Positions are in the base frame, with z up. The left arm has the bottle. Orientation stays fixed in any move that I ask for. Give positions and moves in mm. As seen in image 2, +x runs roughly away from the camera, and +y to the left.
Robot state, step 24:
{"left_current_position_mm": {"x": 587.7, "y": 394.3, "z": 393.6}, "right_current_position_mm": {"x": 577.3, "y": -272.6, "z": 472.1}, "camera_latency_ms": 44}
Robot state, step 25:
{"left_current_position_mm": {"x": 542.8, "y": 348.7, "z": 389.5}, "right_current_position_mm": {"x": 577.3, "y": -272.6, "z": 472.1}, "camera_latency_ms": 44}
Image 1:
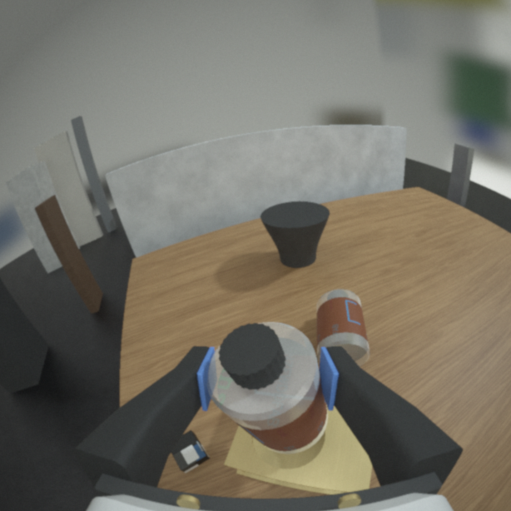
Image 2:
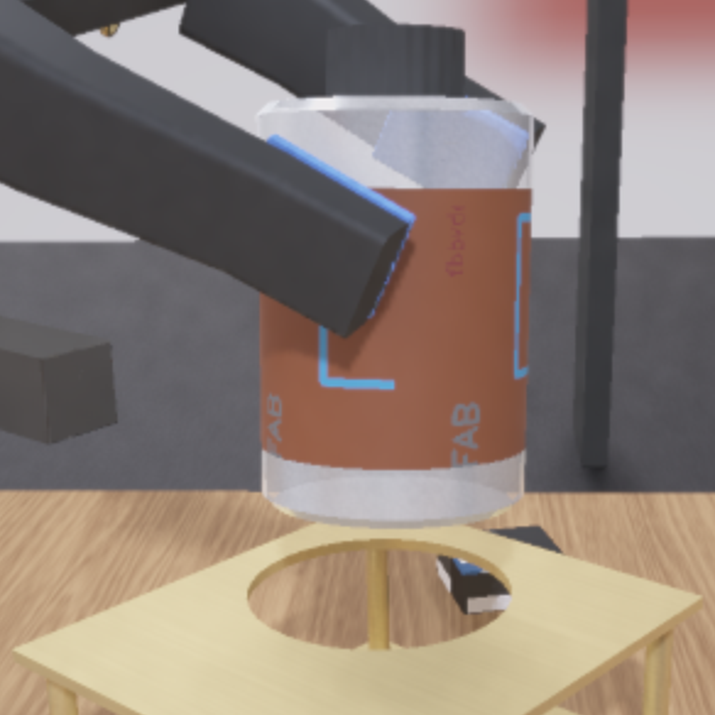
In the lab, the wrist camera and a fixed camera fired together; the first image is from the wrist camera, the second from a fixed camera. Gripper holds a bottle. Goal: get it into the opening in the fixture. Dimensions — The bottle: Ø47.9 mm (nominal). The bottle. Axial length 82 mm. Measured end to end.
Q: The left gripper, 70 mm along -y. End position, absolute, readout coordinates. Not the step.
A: {"x": 542.8, "y": 278.7, "z": 389.5}
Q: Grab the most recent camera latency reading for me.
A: 44 ms
